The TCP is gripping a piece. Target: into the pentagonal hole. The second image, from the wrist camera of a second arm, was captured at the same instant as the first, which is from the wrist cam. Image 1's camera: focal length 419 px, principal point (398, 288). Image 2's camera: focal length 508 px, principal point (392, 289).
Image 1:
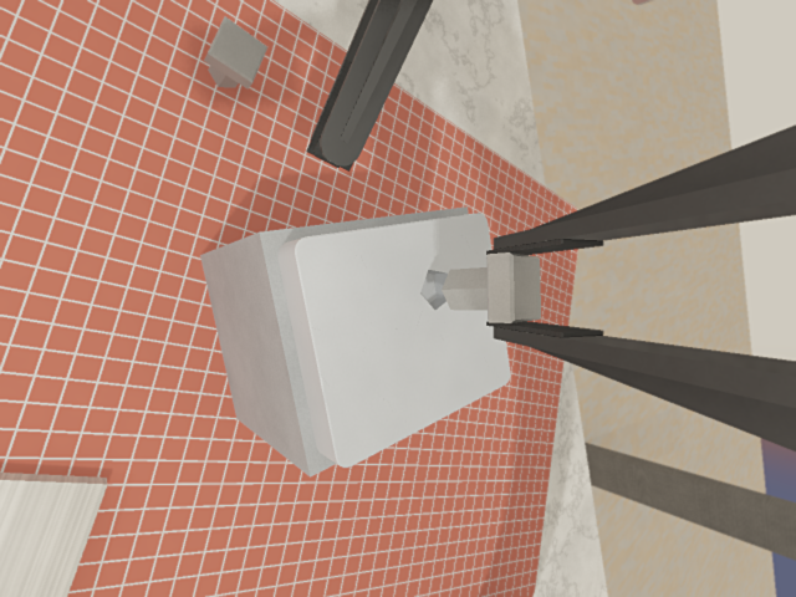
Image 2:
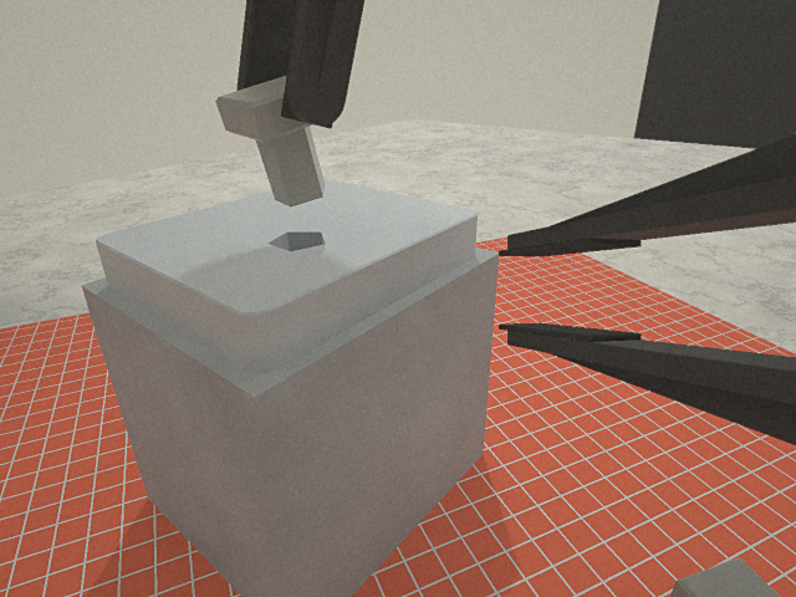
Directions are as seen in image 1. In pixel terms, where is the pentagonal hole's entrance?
(436, 288)
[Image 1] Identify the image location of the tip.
(453, 289)
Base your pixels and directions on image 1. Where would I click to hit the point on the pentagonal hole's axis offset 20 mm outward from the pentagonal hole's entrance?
(472, 287)
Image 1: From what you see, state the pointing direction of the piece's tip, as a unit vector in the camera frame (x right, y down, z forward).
[-0.75, 0.02, 0.66]
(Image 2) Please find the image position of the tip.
(302, 194)
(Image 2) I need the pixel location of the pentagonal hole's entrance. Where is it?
(298, 240)
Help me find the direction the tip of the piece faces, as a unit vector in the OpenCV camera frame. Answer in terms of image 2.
[0.17, 0.82, 0.54]
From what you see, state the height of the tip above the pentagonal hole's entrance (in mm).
13.2 mm
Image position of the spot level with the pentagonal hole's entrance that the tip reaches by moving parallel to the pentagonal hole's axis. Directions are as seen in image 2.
(306, 237)
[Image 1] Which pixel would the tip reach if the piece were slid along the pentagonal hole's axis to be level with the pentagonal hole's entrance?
(431, 290)
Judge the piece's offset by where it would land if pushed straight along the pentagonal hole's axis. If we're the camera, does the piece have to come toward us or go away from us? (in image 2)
toward us
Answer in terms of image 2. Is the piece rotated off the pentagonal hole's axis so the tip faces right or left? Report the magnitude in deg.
Right, 10 degrees
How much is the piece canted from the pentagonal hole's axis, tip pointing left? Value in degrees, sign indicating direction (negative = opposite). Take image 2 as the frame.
-10
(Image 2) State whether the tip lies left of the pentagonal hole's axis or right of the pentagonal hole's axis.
Right
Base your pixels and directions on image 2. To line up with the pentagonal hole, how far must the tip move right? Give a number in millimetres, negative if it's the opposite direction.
-2.3
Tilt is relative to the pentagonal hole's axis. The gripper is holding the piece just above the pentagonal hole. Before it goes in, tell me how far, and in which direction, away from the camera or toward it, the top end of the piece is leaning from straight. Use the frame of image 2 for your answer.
6 degrees, toward the camera
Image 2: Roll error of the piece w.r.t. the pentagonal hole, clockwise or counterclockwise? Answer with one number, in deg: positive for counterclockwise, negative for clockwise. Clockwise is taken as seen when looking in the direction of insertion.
-12
